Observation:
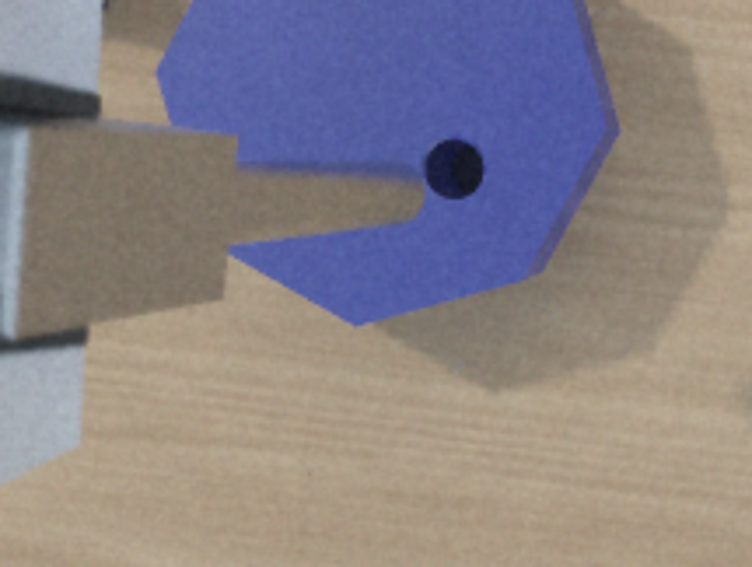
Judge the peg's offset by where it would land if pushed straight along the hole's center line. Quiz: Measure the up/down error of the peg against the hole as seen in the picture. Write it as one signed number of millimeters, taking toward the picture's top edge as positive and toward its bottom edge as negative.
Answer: -3 mm
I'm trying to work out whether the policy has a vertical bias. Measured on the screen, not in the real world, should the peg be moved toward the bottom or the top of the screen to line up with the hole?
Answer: Top
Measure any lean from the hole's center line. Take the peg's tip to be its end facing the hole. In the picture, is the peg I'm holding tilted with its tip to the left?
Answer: No
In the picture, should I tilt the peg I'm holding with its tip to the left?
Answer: Yes
